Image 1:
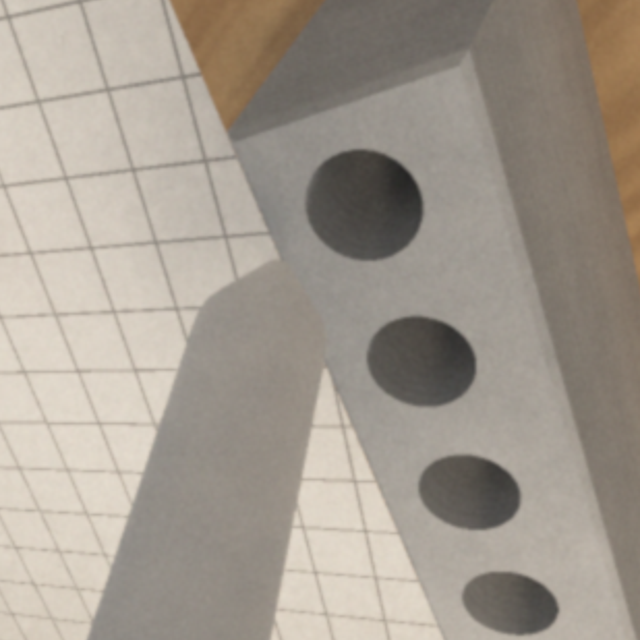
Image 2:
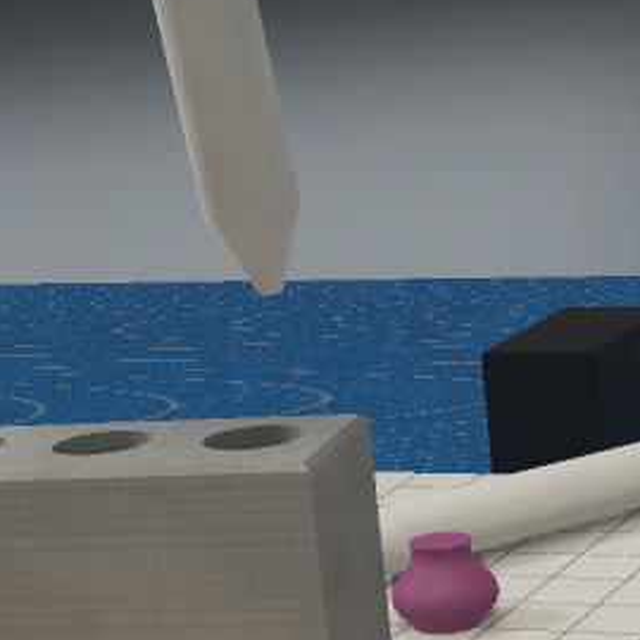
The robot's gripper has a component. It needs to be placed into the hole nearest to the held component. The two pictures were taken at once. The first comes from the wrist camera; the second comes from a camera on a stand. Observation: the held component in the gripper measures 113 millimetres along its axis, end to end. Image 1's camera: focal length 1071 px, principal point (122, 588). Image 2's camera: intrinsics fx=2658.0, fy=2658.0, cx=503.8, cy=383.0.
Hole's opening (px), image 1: (363, 207)
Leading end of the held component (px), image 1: (276, 273)
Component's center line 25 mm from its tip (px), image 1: (247, 385)
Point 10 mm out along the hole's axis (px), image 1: (344, 242)
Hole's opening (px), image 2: (252, 437)
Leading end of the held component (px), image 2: (271, 291)
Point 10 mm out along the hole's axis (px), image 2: (246, 383)
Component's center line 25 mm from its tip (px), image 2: (241, 158)
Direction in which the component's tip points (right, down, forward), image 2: [0.18, 0.92, 0.36]
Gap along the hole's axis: 25.9 mm
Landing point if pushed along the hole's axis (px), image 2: (286, 432)
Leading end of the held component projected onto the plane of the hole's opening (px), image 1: (332, 180)
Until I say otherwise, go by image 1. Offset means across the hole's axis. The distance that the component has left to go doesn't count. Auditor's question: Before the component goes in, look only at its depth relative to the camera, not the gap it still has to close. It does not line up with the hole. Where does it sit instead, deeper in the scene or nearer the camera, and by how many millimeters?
Nearer the camera, 1.4 mm
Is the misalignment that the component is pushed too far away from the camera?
No
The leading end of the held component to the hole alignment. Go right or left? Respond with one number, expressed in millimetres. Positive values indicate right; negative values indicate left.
6.1
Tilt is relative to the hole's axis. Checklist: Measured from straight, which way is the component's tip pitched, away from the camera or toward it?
The tip is pitched 5° away from the camera.
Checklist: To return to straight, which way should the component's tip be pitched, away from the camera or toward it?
The tip should be pitched 5° toward the camera.
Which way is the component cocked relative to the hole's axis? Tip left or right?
Left
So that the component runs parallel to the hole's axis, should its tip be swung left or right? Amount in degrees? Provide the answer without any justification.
9° right
